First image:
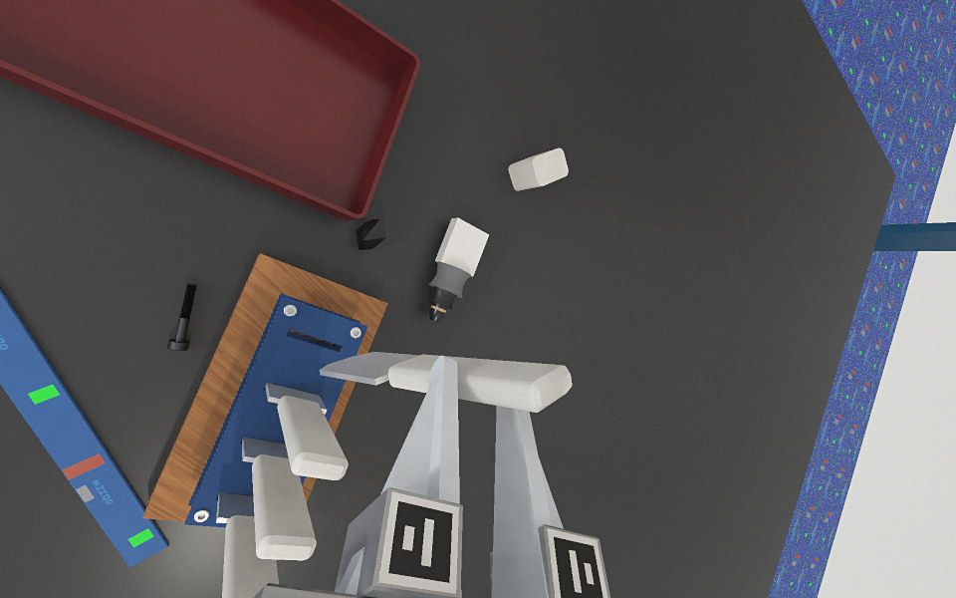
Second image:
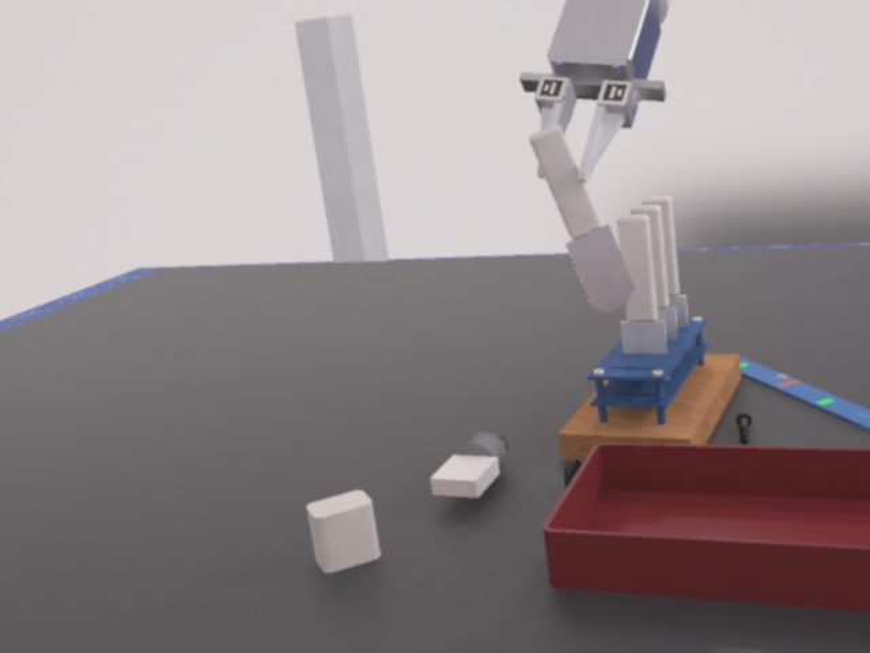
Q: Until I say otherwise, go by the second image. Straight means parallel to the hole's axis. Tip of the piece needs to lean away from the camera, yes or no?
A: No
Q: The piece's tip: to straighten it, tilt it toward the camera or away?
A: Toward, by 10°.
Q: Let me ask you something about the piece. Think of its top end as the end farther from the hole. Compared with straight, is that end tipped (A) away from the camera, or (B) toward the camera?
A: B
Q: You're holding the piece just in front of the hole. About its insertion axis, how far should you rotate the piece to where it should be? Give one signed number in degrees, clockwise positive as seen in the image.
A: +31°
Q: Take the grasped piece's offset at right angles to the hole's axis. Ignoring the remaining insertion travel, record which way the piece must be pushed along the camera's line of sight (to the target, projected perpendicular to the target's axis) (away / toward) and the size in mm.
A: Toward, 2.0 mm
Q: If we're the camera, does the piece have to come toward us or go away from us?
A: toward us
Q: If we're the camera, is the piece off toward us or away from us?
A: away from us
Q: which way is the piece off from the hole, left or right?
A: left
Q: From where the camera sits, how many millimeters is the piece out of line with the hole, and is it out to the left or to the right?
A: 5.5 mm, to the left
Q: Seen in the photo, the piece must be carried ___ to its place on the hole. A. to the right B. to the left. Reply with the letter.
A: A
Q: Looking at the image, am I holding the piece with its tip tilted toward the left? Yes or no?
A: No
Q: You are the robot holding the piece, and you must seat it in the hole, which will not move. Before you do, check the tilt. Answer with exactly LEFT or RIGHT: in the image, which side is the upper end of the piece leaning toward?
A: LEFT
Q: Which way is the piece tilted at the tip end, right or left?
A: Right
